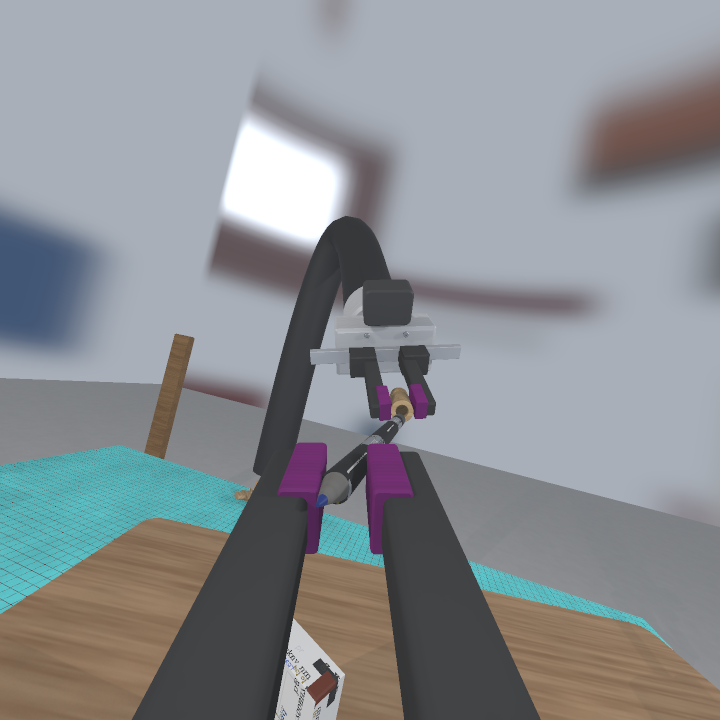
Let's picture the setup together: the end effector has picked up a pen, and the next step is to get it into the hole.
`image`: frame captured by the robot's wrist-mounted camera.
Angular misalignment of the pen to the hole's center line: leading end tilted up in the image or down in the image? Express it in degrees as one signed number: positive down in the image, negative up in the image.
8.0

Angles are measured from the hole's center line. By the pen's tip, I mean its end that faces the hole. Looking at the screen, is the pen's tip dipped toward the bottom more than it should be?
Yes

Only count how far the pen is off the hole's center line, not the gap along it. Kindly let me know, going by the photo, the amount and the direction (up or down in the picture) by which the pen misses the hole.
Down, 2.3 mm

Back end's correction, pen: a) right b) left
a
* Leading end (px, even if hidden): (399, 419)
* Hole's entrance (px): (402, 411)
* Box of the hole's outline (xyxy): [395, 405, 408, 417]
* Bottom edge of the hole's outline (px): (402, 417)
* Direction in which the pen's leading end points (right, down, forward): [0.24, 0.07, 0.97]

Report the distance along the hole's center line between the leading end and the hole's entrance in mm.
Hard to tell from nearly end-on: probably 1 to 22 mm. A look from the side would help.
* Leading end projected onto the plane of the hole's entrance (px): (398, 415)
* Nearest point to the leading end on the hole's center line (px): (403, 415)
